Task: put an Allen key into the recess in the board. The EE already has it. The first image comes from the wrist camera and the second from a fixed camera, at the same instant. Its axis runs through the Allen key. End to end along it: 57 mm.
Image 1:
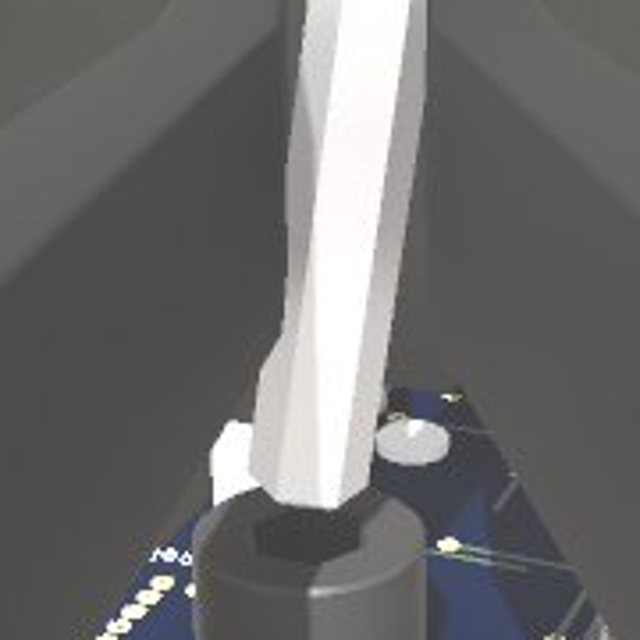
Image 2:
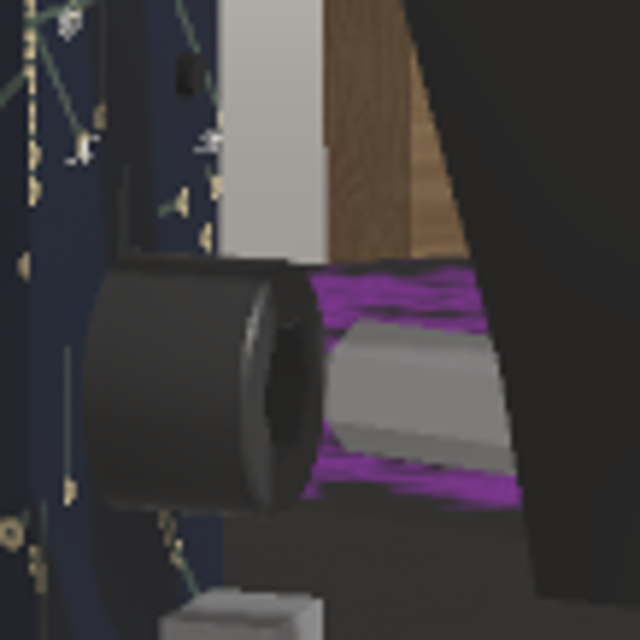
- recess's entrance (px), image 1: (308, 531)
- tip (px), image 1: (306, 485)
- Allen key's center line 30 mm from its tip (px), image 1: (359, 102)
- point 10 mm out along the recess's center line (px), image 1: (306, 409)
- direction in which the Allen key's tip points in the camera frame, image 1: [-0.13, 0.94, 0.32]
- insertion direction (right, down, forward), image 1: [0.01, 0.95, 0.31]
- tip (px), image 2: (346, 383)
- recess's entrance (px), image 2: (287, 389)
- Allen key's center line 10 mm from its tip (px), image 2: (479, 402)
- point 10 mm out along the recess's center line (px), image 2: (427, 399)
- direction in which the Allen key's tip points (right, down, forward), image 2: [-0.86, -0.04, 0.50]
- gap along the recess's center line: 4.3 mm
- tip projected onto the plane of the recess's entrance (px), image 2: (286, 379)
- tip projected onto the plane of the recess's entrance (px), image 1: (307, 536)
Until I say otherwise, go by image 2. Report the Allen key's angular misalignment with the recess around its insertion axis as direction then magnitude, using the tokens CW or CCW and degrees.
CCW 23
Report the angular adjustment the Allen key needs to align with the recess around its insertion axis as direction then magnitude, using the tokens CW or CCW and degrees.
CW 23
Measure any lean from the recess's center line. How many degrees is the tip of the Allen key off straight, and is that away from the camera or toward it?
7°, away from the camera
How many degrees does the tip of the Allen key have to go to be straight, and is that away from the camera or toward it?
7°, toward the camera
